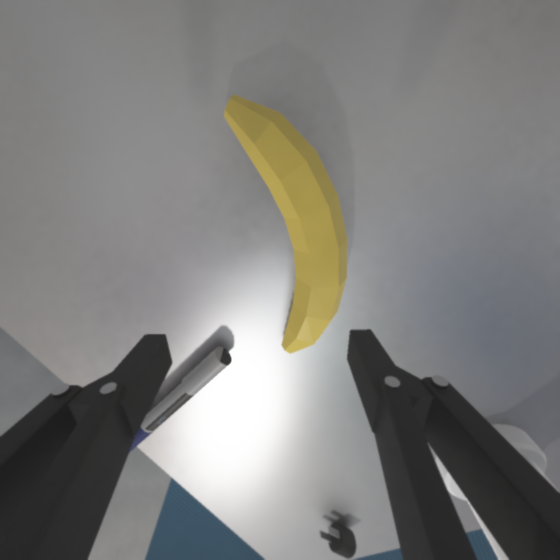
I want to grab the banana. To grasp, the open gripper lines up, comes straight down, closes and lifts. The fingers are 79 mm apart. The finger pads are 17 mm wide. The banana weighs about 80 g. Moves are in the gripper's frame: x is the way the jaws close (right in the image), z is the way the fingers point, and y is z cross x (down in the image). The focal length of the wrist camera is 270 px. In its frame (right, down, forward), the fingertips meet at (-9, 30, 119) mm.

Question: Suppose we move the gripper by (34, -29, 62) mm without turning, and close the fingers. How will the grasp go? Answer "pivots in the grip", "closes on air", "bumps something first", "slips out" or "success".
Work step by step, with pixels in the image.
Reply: Open fingertips: (252, 242) and (383, 239)
Their height above the table: 8 mm
Way in: clear.
The fingers overlap it by 19 mm from their tips.
Width at the pads: 34 mm
Once gripped, the pads press on it about 5° from head-on.
Weight: about 80 g
Center of mass: (306, 245), 8 mm horizontally from the middle of where it's gripped
The pads can hold that.
Answer: success
